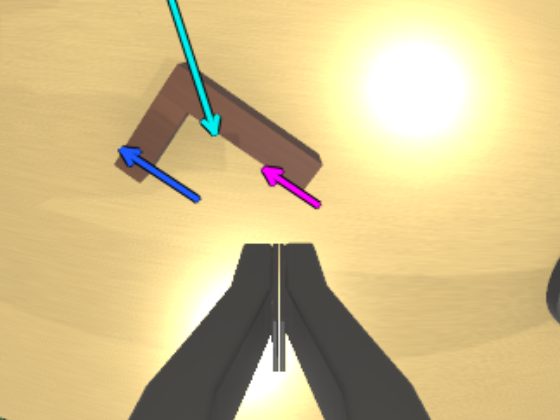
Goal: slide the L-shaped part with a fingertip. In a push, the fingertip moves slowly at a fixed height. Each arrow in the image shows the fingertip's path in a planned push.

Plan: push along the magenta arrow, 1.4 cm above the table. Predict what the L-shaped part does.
It slides along with almost no turn.

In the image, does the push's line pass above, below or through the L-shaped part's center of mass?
Through it

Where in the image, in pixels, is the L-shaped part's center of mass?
(211, 128)

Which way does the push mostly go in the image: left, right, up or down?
left

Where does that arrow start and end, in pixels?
From (317, 204) to (265, 169)
